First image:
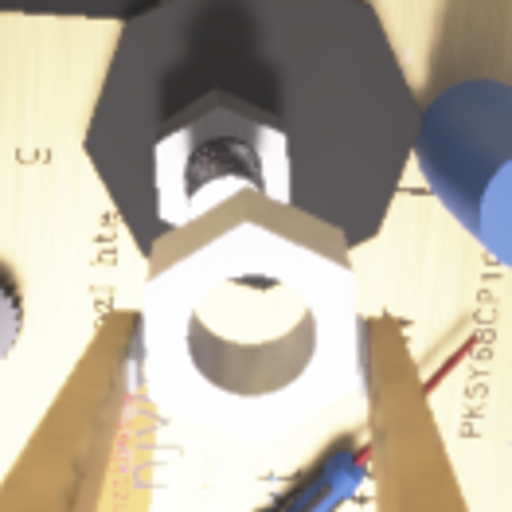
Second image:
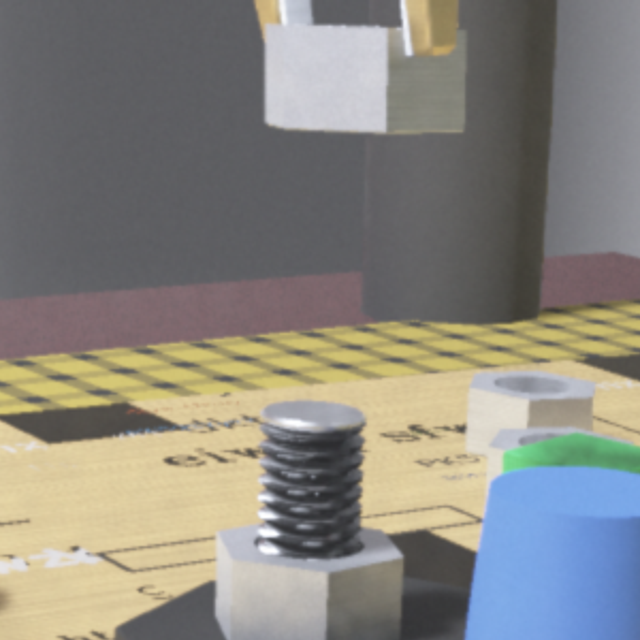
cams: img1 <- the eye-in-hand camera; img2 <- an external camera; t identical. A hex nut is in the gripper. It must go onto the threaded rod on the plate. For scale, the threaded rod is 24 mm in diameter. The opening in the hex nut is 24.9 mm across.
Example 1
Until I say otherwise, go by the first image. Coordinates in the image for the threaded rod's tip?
(229, 216)
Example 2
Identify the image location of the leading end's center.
(251, 286)
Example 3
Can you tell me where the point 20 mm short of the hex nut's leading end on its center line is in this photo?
(252, 335)
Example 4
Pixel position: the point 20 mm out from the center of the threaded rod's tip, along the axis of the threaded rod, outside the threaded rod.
(233, 249)
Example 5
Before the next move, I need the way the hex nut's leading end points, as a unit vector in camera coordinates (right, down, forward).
[-0.05, -0.17, 0.98]
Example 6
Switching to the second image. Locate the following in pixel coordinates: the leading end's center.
(364, 128)
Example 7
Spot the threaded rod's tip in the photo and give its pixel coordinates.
(313, 411)
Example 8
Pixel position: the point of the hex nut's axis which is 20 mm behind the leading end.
(364, 29)
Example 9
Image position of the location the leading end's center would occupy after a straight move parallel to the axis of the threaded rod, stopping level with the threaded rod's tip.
(353, 407)
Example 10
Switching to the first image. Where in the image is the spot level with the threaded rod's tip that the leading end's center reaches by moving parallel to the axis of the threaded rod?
(233, 180)
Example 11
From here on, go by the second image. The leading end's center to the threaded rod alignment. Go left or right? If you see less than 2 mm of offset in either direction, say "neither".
Left
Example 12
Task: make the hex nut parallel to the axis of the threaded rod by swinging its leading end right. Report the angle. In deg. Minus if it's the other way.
-2
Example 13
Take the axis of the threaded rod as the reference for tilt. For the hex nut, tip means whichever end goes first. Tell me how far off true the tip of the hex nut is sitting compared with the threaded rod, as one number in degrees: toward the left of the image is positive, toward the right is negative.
-2°
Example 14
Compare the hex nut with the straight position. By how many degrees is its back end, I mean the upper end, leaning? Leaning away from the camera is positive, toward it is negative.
+4°
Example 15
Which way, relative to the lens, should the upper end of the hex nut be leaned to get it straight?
Toward the lens
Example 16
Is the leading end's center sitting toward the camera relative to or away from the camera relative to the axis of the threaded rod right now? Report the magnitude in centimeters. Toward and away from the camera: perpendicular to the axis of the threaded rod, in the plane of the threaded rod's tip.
Away, 0.56 cm
